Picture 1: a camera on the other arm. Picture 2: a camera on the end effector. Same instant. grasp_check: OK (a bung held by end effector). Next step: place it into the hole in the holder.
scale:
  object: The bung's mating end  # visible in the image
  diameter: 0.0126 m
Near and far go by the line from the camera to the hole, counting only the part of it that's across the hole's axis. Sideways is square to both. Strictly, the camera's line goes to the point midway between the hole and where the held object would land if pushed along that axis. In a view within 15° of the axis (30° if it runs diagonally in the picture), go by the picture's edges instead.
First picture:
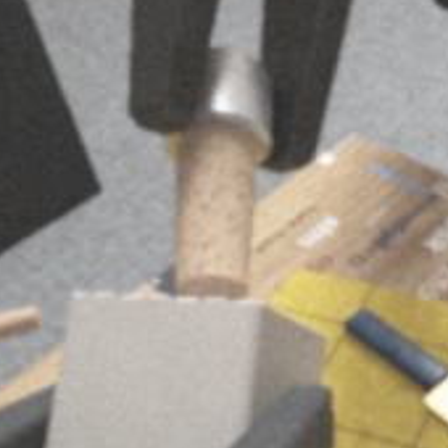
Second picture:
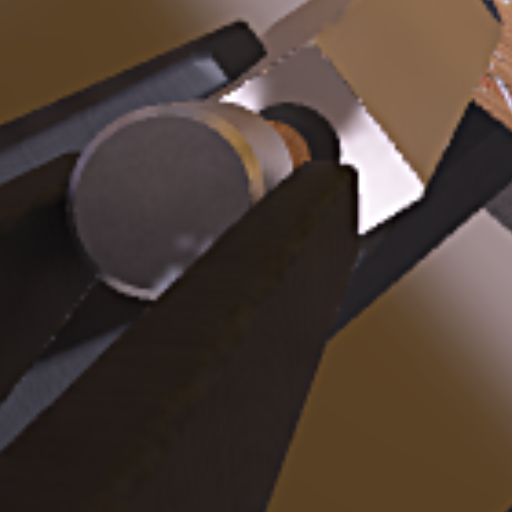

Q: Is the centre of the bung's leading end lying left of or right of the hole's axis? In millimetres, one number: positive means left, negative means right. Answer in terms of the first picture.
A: 1
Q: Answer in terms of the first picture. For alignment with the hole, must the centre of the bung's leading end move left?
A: no
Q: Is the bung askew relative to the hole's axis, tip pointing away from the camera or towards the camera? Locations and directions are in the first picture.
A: towards
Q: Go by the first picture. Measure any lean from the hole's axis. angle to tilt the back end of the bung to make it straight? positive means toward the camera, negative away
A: +21°
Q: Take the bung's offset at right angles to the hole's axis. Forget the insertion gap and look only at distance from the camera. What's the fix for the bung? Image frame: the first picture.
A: Move it away from the camera.
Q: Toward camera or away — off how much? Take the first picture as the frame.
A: 1 mm toward the camera.
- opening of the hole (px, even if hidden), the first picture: (217, 322)
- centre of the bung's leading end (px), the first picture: (212, 291)
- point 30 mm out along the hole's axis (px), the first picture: (242, 136)
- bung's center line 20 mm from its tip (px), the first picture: (215, 184)
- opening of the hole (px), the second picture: (291, 150)
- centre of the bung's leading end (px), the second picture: (267, 163)
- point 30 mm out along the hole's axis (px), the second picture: (197, 266)
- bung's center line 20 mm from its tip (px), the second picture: (227, 178)
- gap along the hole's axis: 4 mm
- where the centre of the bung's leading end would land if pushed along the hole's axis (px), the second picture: (279, 149)
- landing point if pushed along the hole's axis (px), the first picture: (208, 321)
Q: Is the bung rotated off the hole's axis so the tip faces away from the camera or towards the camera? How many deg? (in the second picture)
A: 20° away
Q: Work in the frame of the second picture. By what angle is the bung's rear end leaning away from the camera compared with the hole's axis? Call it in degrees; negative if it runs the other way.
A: -20
